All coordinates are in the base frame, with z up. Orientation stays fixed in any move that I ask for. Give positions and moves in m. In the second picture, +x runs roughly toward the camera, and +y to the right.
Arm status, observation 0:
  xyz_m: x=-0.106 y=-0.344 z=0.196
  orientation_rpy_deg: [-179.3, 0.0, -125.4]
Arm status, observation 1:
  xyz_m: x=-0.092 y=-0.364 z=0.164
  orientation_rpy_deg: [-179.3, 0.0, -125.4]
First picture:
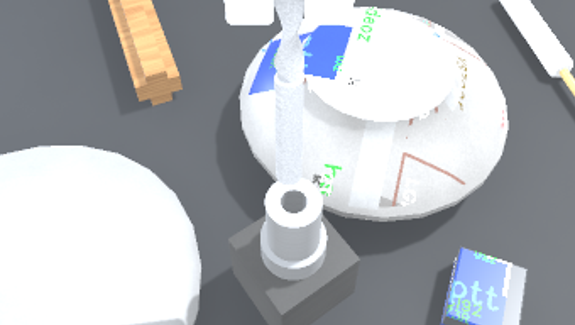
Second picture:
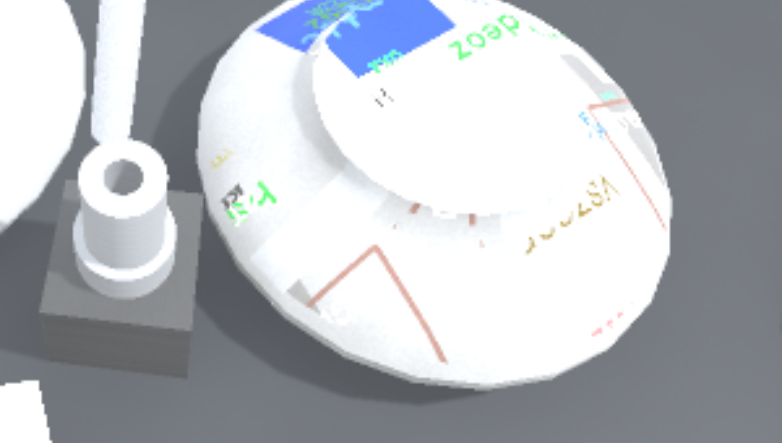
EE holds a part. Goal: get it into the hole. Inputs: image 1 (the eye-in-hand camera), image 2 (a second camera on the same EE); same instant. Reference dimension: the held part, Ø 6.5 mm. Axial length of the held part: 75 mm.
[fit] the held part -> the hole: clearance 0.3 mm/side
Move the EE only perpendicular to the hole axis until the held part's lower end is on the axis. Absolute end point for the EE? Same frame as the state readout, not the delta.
x=-0.092 y=-0.362 z=0.164
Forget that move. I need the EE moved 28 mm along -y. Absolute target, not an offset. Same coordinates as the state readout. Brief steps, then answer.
Now at x=-0.092 y=-0.364 z=0.164
Move by x=0.000 y=-0.028 z=0.000
x: -0.092 + 0.000 = -0.092
y: -0.364 - 0.028 = -0.392
z: 0.164 + 0.000 = 0.164
Answer: x=-0.092 y=-0.392 z=0.164
